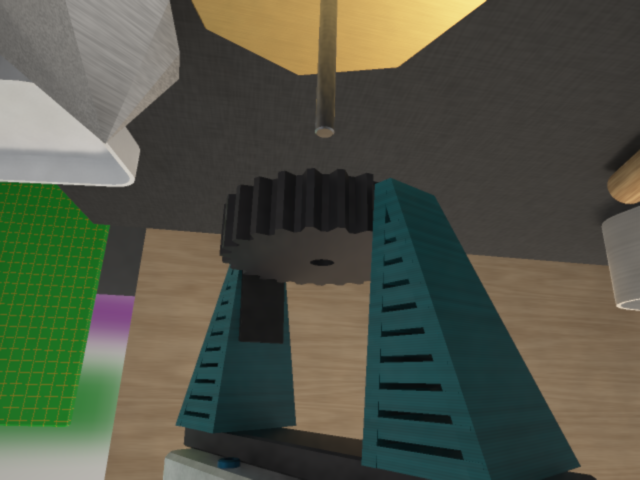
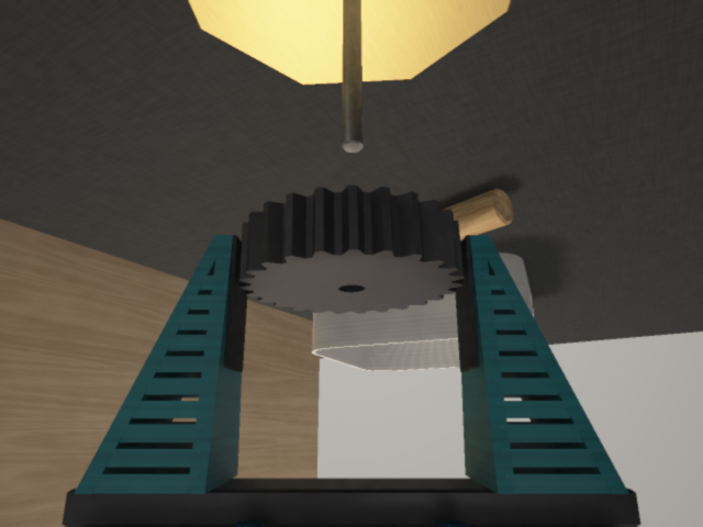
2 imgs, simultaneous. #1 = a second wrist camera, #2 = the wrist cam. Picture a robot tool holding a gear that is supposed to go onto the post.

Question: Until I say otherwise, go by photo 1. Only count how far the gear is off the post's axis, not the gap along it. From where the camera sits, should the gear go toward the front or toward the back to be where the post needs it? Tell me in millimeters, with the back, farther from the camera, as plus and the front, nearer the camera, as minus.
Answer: -1 mm
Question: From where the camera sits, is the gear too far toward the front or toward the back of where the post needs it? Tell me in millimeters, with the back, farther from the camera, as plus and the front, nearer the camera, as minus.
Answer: +1 mm
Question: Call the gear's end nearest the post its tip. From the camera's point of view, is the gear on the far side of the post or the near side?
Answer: The far side
